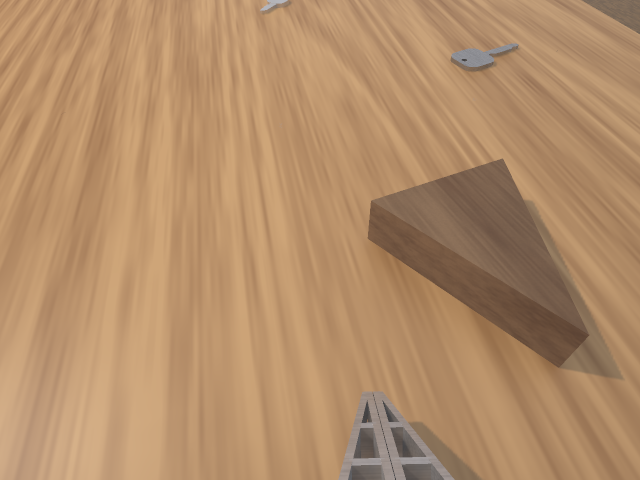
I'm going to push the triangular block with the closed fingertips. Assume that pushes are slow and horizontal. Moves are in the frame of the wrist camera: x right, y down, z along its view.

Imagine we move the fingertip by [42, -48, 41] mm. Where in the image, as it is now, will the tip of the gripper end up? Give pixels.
[462, 244]

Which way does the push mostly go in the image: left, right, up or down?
up

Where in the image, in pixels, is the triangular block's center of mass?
[471, 239]

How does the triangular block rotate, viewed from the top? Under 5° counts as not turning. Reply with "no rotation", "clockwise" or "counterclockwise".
no rotation
